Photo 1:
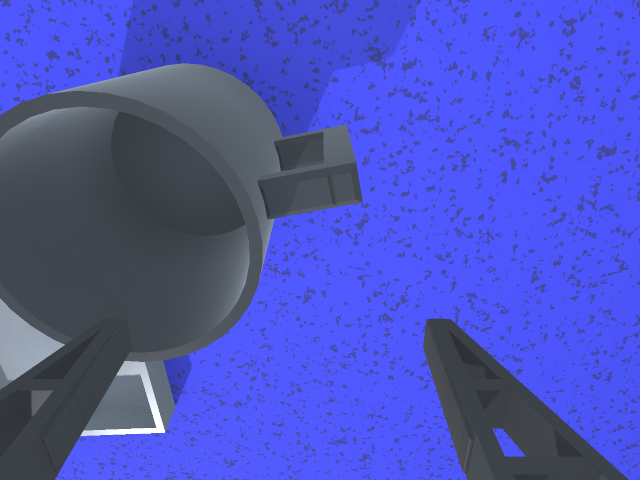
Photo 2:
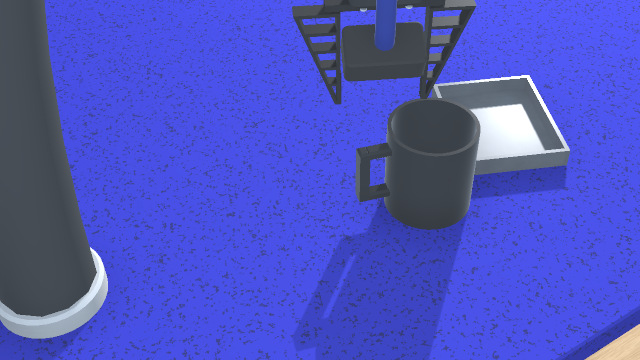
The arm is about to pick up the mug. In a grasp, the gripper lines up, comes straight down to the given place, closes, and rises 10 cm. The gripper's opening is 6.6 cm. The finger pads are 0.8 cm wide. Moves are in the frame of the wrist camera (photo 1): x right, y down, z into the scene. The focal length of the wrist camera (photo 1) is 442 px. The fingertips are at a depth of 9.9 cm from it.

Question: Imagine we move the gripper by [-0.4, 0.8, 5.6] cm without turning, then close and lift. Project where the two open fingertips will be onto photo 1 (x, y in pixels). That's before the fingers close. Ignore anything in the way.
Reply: [187, 321] and [376, 321]

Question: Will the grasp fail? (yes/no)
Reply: yes

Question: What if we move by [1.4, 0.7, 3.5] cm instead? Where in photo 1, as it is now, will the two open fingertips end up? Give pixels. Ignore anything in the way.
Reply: [226, 330] and [444, 330]

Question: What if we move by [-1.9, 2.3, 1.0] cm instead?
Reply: [72, 417] and [339, 417]

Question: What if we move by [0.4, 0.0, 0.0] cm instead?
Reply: [148, 333] and [443, 333]

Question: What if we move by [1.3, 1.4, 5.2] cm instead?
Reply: [232, 340] and [425, 340]

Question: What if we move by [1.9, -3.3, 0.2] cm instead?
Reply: [215, 187] and [504, 187]

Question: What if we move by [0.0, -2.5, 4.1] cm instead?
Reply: [186, 225] and [395, 225]
